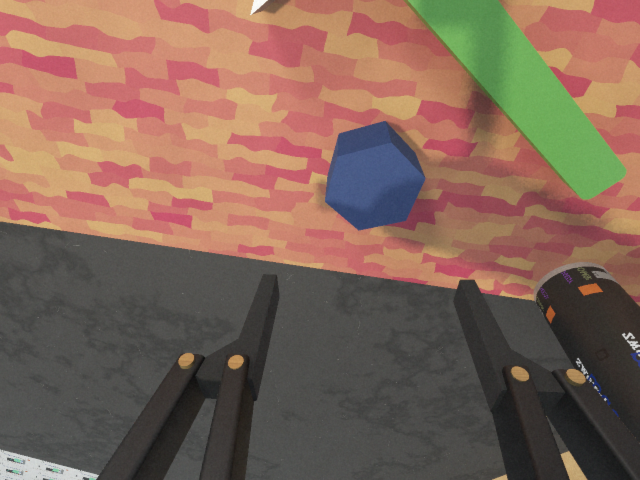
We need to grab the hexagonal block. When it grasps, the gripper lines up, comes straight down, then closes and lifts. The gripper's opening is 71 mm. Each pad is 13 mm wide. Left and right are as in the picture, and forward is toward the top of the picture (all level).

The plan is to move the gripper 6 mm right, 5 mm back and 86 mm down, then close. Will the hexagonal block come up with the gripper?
Yes

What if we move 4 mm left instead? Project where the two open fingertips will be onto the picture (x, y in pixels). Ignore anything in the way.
(269, 285) and (446, 290)

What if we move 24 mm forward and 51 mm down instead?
(291, 177) and (440, 178)

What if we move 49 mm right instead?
(400, 291) and (585, 296)

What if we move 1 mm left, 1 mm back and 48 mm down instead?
(290, 222) and (429, 224)
